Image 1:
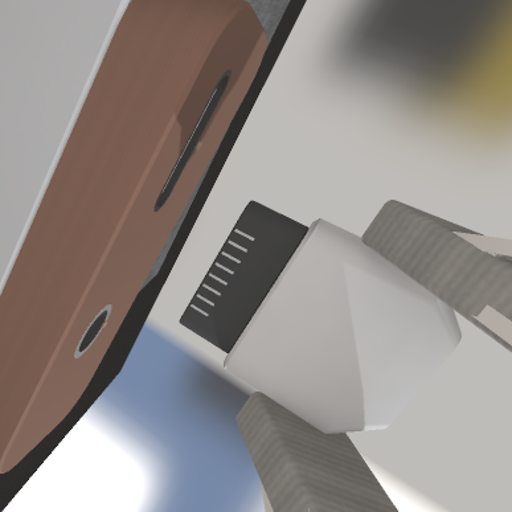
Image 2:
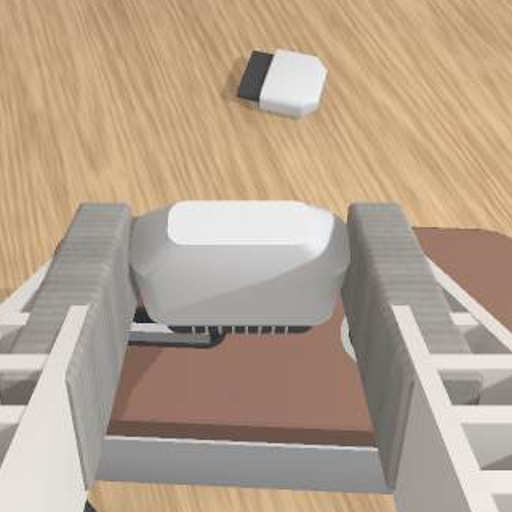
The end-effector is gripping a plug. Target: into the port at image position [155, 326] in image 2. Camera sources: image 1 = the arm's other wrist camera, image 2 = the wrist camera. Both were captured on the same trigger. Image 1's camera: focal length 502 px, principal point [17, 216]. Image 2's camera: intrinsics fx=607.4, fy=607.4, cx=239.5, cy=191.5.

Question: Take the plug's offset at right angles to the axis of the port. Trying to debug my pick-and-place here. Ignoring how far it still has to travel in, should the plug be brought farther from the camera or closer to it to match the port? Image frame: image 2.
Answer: Farther
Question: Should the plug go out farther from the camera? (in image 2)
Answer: Yes
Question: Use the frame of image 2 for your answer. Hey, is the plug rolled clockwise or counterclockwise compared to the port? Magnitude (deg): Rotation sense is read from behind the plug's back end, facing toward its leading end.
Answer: Counterclockwise, 2°
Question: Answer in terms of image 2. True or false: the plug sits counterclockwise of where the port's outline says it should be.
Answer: True.
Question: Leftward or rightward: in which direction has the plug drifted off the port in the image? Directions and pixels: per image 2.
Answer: Rightward
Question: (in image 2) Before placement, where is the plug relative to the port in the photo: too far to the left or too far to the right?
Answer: It's too far to the right.
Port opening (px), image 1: [191, 144]
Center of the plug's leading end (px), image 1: [213, 263]
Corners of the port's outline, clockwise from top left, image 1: [223, 73], [229, 78], [163, 205], [154, 207]
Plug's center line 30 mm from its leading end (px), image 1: [381, 357]
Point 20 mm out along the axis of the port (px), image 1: [291, 190]
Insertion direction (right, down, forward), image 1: [-0.76, -0.48, 0.43]
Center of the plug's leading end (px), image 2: [240, 317]
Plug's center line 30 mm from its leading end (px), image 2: [240, 241]
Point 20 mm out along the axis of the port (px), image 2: [142, 287]
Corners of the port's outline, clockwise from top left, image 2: [92, 309], [222, 314], [220, 344], [87, 338]
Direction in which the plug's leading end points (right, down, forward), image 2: [0.00, 0.55, 0.84]
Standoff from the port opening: 15.2 mm
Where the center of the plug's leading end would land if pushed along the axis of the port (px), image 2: [240, 344]
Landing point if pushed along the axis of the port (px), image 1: [144, 225]
